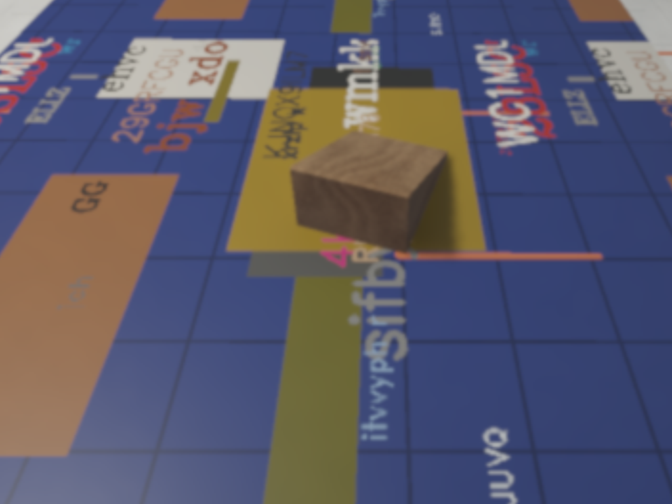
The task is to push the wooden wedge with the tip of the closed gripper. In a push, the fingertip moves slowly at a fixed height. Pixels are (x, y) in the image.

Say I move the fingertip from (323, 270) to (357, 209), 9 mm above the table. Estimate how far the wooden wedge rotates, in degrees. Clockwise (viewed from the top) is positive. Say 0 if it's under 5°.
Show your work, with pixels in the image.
In the image, it goes mostly up.
The center of mass is at (370, 183).
The push's line passes through the center of mass.
Pushing up, through the center of mass, slides it with almost no turn.
Answer: 0
